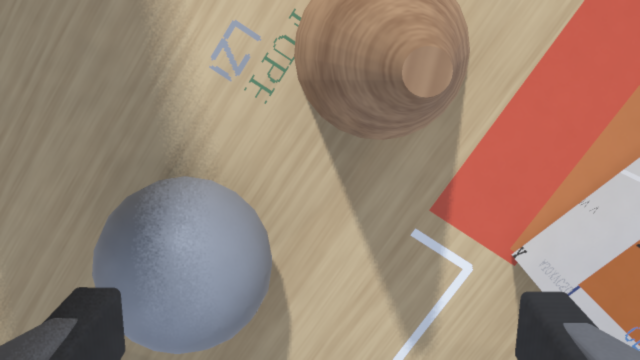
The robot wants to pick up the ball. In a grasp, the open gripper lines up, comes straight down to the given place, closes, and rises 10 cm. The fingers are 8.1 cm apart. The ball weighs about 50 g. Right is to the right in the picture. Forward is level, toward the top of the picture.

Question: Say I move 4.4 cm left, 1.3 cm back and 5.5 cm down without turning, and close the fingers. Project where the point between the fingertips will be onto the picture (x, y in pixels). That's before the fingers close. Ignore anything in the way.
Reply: (175, 274)

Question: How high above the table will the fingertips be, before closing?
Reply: 3.3 cm

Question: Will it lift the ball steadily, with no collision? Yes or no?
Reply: Yes

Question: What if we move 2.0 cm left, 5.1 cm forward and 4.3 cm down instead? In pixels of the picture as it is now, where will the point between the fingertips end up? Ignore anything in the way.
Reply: (242, 58)

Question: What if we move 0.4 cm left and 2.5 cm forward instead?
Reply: (299, 207)

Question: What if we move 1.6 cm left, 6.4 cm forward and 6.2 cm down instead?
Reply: (262, 9)

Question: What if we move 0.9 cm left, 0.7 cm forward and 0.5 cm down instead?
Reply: (275, 282)
